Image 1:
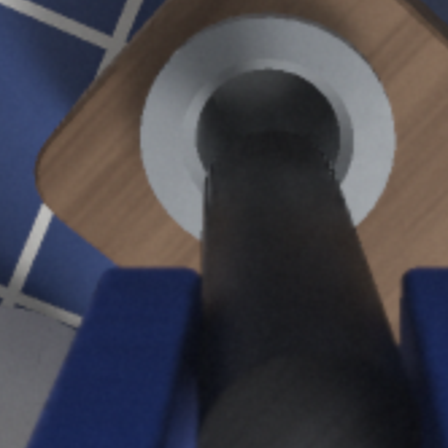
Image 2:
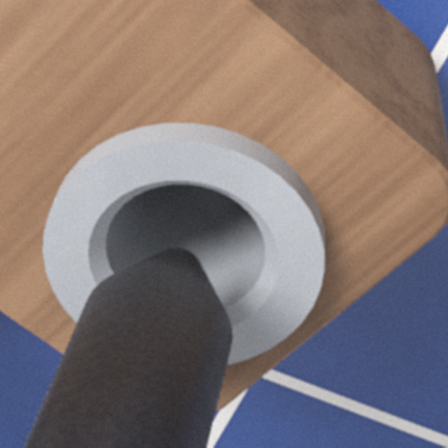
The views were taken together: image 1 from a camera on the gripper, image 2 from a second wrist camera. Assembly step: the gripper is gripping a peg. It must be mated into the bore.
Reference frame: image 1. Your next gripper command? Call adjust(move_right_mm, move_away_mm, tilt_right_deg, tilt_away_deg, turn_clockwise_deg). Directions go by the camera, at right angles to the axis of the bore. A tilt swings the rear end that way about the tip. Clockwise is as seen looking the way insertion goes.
adjust(-0.3, -2.6, -5, 1, 0)
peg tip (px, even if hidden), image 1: [267, 169]
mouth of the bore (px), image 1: [267, 142]
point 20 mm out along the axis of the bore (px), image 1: [262, 188]
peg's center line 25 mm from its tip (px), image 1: [277, 232]
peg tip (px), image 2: [178, 267]
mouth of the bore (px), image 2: [183, 260]
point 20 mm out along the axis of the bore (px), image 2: [161, 367]
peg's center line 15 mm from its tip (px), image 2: [150, 349]
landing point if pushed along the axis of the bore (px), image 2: [182, 244]
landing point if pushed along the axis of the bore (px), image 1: [268, 158]
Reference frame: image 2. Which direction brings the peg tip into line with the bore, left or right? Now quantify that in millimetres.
right, 0.5 mm
